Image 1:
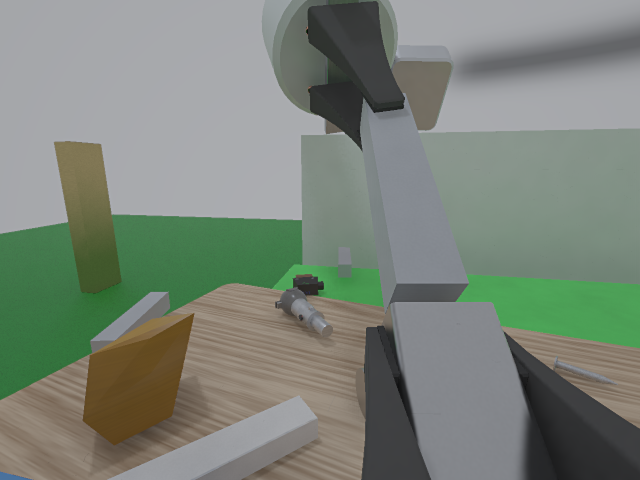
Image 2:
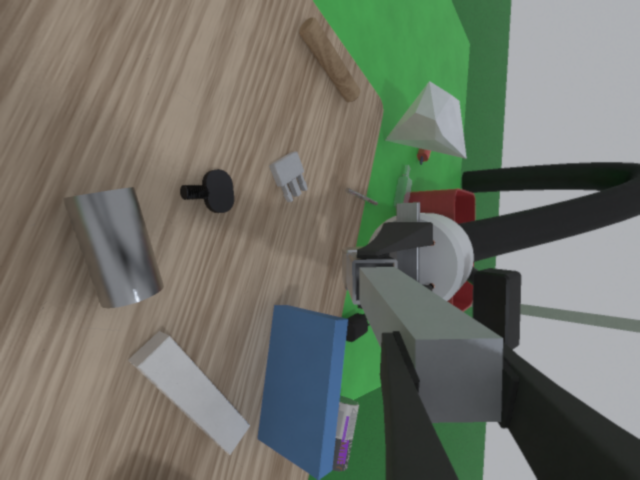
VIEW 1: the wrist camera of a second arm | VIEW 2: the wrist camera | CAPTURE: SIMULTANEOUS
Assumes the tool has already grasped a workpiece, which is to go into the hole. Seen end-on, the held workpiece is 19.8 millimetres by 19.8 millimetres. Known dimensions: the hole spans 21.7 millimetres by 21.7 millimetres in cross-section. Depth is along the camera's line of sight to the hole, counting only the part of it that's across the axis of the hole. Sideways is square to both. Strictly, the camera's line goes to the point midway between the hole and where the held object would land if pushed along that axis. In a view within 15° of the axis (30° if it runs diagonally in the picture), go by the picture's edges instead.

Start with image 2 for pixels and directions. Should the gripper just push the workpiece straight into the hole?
Yes. It's lined up and straight, so slide it straight in.
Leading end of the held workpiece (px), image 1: (423, 300)
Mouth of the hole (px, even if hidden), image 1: (428, 323)
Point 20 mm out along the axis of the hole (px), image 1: (415, 264)
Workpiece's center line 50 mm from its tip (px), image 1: (397, 185)
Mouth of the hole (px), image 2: (374, 282)
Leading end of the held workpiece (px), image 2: (377, 284)
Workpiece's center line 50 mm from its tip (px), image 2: (399, 311)
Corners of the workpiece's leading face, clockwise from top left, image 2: (359, 267), (394, 266), (394, 301), (359, 302)
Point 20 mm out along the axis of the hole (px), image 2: (381, 289)
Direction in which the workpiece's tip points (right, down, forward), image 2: [0.00, -0.07, 1.00]
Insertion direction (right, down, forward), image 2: [0.00, -0.07, 1.00]
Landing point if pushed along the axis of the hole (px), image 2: (374, 282)
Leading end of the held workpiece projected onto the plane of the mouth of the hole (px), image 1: (428, 323)
